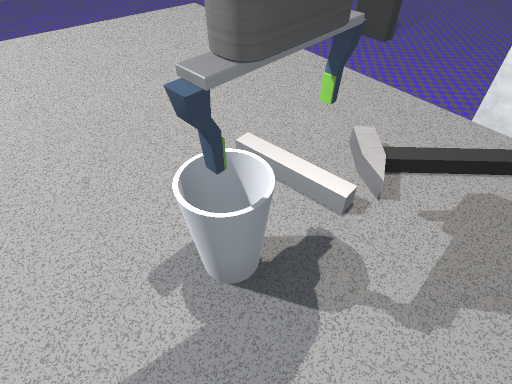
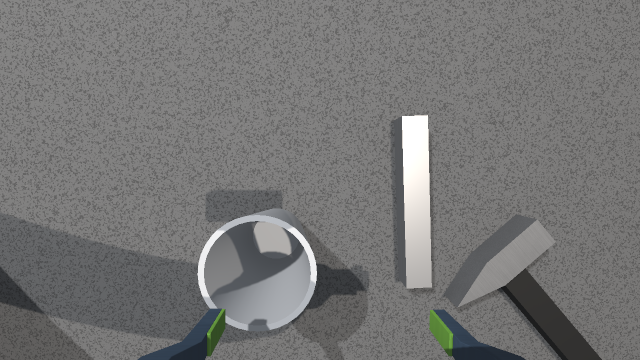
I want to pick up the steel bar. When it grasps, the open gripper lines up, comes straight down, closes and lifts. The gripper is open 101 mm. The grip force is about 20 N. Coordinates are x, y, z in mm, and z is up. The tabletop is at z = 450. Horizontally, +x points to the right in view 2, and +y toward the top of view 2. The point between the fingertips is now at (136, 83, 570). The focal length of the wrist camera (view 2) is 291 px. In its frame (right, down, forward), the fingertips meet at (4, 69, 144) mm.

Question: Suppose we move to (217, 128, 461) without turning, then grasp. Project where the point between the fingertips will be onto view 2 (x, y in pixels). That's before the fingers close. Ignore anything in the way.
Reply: (414, 200)

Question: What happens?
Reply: It's held firmly, and lifts cleanly.

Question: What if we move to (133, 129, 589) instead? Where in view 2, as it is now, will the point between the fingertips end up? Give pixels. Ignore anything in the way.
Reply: (322, 236)
